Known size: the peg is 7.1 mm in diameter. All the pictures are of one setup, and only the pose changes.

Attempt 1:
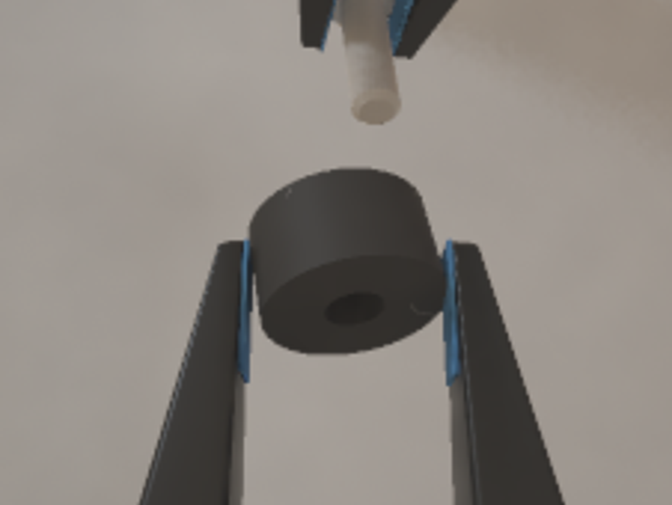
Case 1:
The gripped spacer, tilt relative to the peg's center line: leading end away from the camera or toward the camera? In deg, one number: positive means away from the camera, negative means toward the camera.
-5
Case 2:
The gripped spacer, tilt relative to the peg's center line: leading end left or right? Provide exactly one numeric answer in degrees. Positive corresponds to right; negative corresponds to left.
-6
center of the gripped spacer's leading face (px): [335, 223]

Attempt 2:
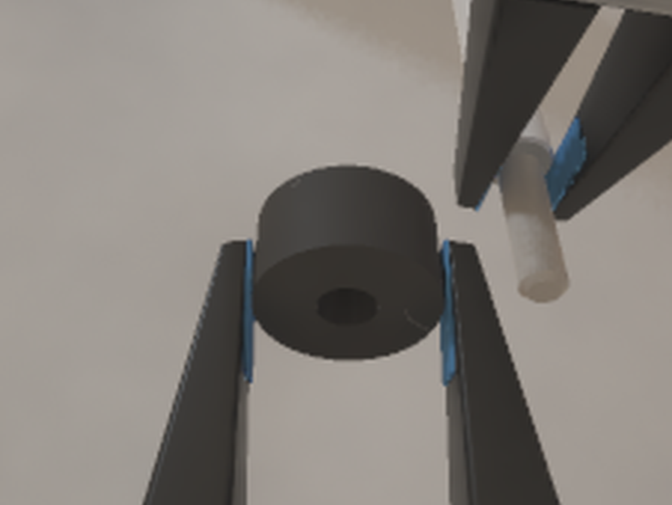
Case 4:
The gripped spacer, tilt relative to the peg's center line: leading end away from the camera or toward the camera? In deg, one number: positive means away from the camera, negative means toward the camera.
0
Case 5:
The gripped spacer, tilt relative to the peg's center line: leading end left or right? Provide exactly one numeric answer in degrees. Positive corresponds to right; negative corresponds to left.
0
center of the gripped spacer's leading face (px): [346, 226]

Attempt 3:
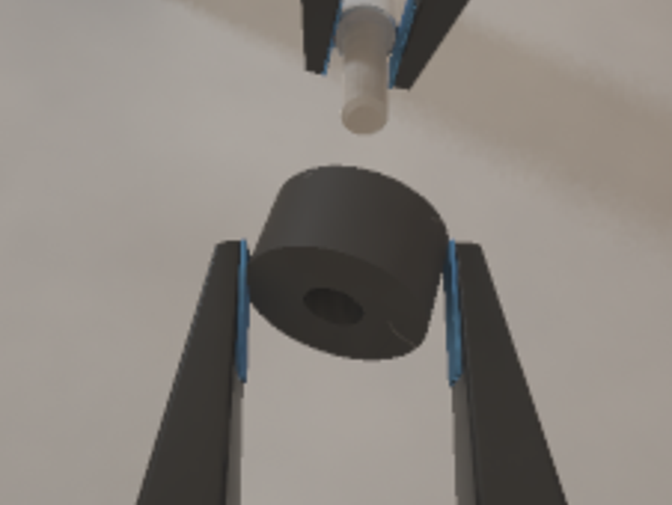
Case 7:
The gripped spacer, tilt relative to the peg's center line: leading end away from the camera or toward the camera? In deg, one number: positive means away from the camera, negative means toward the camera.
-11
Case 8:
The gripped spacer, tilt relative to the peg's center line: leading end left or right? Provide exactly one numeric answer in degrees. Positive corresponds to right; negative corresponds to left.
14
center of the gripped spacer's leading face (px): [360, 225]

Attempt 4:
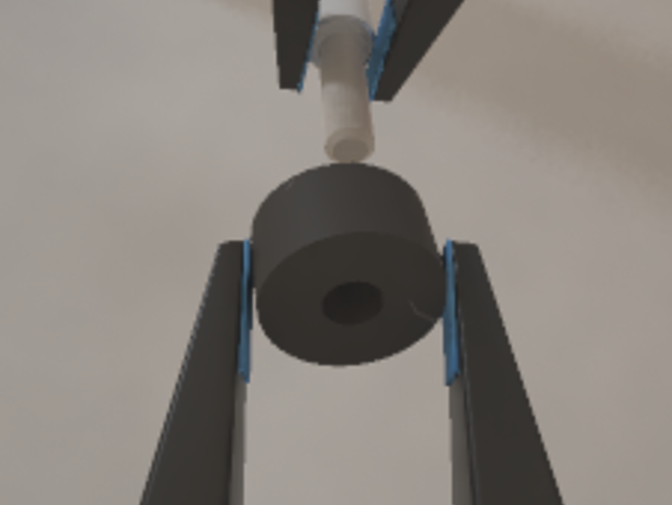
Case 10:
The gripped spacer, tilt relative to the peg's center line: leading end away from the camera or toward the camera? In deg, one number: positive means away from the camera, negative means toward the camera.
3
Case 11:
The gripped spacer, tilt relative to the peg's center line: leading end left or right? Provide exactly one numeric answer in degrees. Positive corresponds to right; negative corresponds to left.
-5
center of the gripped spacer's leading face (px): [338, 231]

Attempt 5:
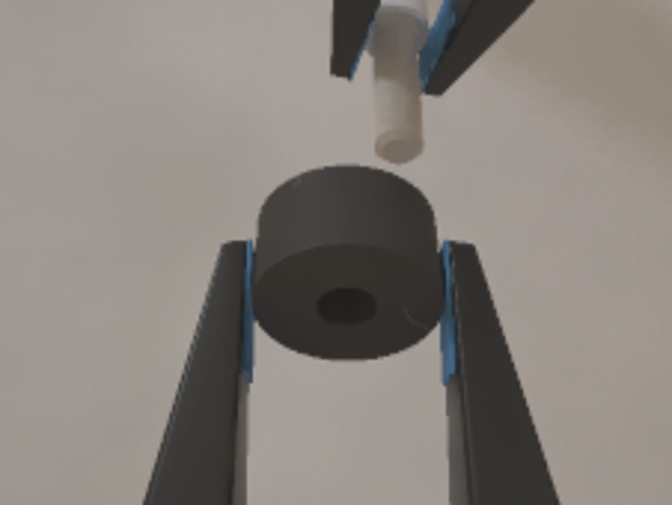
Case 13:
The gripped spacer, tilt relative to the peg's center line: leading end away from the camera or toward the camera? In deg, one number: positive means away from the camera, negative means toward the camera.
3
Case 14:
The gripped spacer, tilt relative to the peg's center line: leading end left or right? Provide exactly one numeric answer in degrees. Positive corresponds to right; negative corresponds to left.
-1
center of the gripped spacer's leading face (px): [345, 227]

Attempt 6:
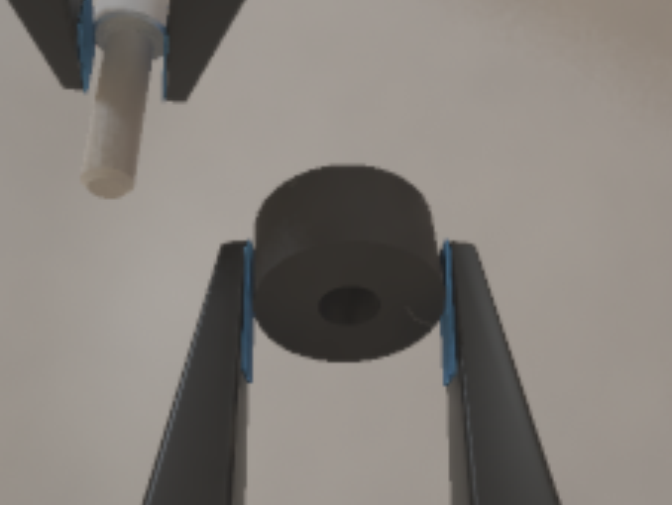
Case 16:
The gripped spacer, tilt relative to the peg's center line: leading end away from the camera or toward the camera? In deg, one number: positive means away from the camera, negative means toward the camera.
14
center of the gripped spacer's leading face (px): [342, 228]

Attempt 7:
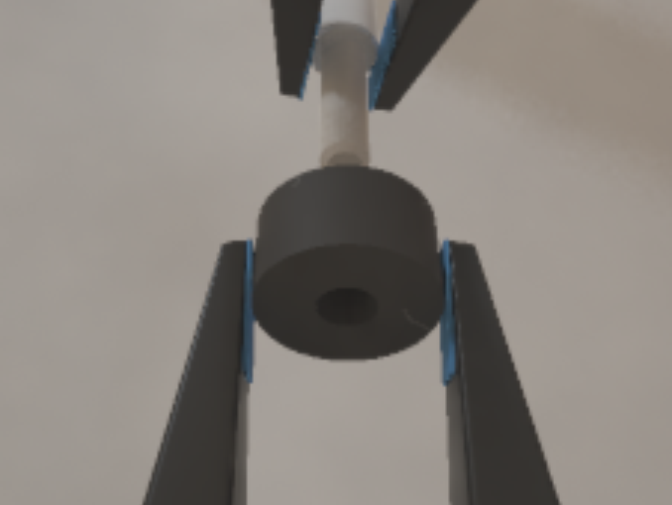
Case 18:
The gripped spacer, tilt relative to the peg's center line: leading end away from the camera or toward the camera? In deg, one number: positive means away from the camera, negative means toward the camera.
0
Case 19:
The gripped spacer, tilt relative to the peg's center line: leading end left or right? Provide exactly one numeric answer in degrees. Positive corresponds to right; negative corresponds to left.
0
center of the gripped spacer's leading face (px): [345, 227]

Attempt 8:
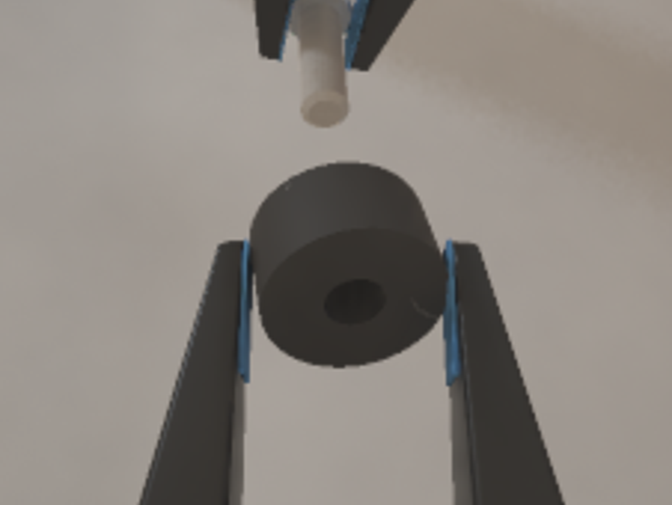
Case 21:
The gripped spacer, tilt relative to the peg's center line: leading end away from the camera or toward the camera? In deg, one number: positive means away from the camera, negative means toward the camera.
5
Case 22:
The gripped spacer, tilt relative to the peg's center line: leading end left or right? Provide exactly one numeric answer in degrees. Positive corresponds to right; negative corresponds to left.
-7
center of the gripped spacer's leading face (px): [336, 232]
